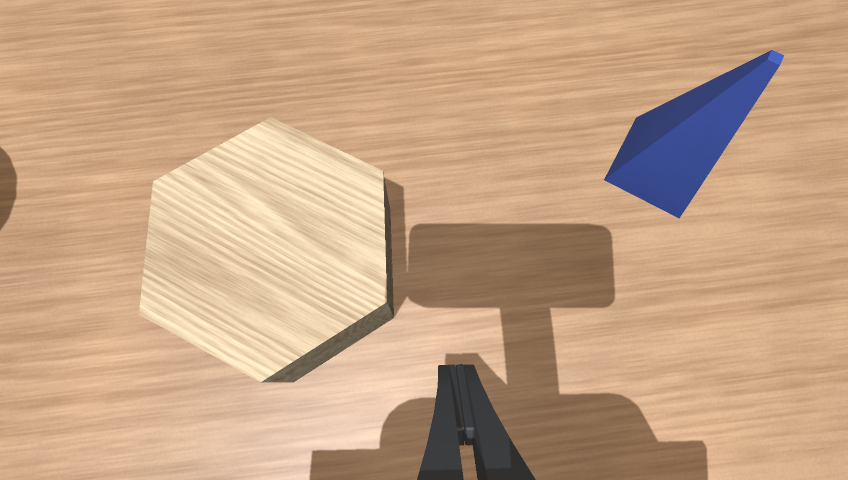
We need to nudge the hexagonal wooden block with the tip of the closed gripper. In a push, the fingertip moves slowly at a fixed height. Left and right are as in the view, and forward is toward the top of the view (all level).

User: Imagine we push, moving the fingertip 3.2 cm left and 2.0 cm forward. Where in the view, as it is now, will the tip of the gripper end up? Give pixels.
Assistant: [348, 303]

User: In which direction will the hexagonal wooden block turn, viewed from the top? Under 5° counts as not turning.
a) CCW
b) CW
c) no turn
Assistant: c
